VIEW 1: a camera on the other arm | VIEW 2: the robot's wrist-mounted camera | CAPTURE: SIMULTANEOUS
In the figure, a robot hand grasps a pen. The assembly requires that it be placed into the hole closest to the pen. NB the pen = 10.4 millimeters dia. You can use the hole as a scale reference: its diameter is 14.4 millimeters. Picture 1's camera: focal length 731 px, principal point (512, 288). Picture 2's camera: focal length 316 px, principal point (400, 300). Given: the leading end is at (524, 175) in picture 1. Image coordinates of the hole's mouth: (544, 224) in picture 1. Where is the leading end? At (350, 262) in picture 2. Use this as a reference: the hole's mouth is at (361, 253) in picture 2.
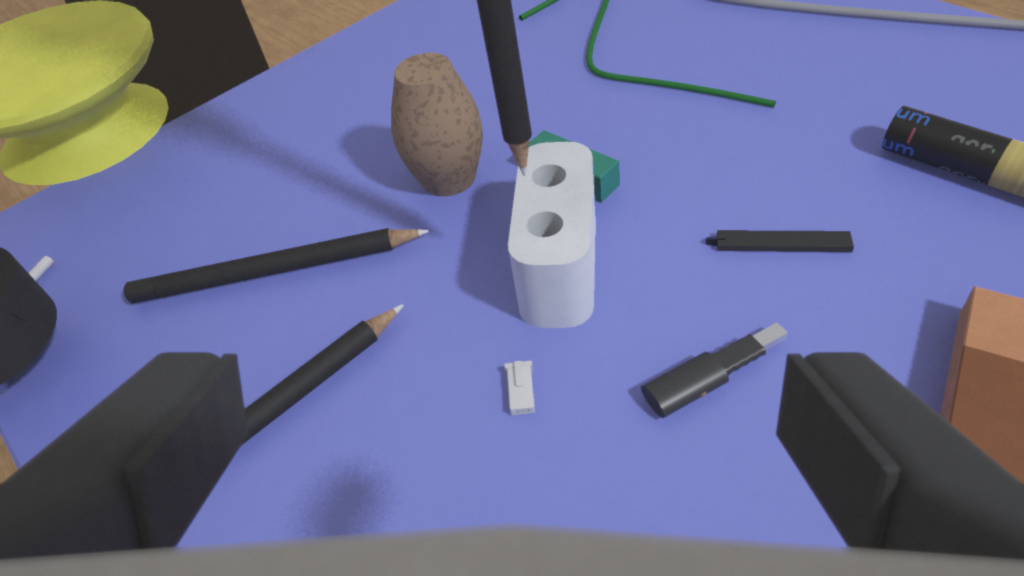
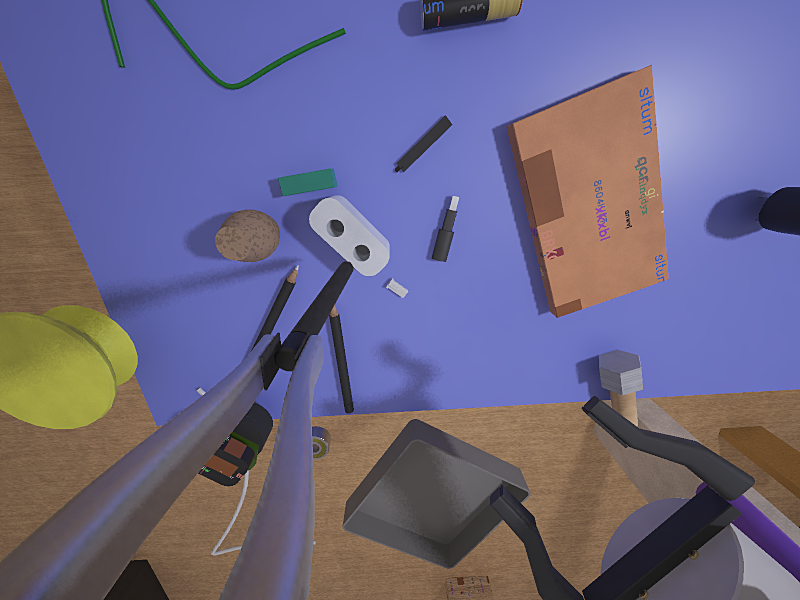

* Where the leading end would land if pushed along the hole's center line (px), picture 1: (530, 218)
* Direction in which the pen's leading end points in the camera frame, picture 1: [0.15, 0.68, 0.72]
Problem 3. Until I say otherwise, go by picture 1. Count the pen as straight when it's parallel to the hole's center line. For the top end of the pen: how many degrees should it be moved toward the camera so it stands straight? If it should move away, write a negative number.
+2°
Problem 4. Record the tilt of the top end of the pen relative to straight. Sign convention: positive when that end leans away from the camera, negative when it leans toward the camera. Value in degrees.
2°
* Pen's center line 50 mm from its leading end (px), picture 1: (503, 52)
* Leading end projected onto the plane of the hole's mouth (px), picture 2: (353, 255)
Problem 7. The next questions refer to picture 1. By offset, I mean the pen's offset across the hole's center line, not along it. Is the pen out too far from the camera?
Yes
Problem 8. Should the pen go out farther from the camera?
No
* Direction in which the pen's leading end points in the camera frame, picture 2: [0.02, -0.37, 0.93]
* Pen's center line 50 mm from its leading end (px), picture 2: (337, 282)
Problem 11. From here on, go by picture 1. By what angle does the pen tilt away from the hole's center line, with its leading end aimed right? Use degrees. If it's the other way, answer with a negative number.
+2
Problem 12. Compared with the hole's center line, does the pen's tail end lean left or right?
Left
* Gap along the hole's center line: 22.0 mm
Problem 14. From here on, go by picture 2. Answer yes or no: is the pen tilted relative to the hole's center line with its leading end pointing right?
Yes
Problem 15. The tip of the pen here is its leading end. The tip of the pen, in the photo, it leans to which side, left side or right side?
right
